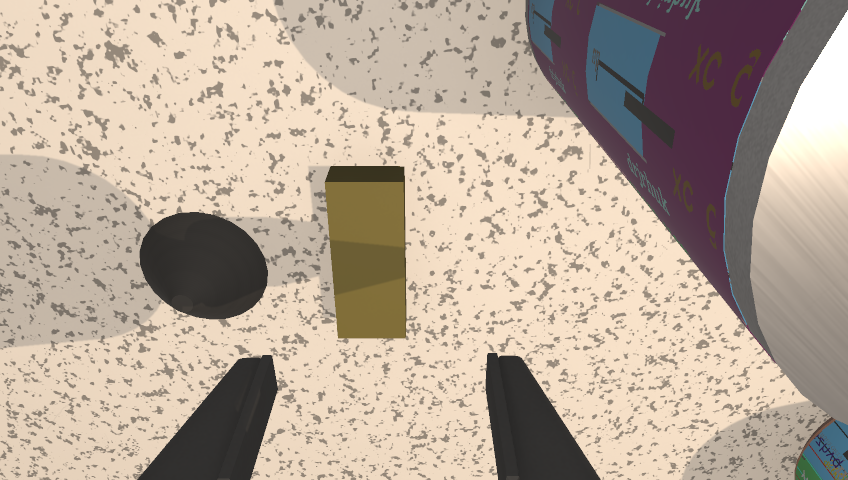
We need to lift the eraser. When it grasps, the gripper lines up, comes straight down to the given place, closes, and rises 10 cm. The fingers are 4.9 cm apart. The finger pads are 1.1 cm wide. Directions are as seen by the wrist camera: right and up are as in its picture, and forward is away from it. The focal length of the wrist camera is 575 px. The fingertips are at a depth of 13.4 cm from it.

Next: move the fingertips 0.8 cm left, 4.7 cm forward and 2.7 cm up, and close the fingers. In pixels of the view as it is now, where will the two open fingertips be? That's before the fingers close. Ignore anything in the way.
(287, 251) and (443, 249)

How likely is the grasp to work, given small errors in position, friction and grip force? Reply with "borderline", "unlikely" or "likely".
likely

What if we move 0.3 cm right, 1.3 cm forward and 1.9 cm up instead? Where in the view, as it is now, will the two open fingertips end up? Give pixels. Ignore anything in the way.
(299, 287) and (490, 285)
